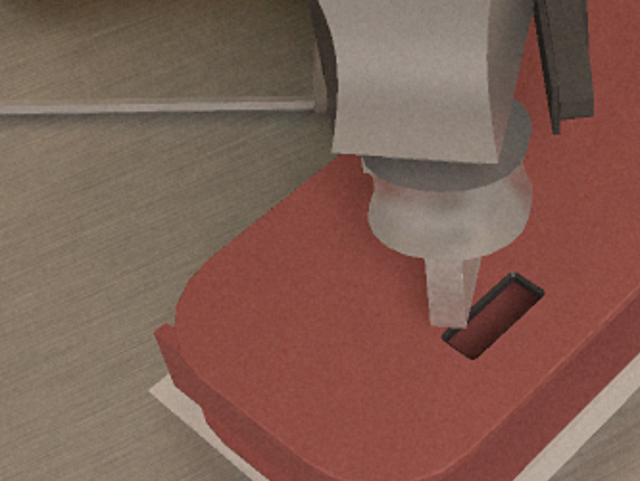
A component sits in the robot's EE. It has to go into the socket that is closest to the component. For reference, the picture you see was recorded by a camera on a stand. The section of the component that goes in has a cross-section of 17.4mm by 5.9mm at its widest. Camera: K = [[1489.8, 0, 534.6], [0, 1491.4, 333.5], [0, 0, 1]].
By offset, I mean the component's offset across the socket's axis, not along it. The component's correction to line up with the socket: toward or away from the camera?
Away
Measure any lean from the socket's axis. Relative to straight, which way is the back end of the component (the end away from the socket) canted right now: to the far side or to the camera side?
Far side
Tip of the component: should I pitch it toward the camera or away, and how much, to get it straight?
Away, 10°
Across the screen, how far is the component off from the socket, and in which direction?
5.9 mm to the left
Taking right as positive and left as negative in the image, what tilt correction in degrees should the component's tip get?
2°
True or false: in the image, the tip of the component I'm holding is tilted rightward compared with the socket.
False
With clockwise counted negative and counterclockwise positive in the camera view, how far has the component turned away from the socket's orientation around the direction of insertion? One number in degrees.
+34°
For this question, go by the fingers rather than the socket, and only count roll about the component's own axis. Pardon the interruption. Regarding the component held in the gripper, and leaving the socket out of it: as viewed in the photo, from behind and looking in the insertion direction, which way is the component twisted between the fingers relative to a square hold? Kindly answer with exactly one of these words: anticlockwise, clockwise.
clockwise
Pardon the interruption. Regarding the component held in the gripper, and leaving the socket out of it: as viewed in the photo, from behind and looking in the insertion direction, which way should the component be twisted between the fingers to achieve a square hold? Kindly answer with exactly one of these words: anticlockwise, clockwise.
anticlockwise
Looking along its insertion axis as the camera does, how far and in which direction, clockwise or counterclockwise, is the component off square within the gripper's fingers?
It's 13° clockwise off square in the fingers.
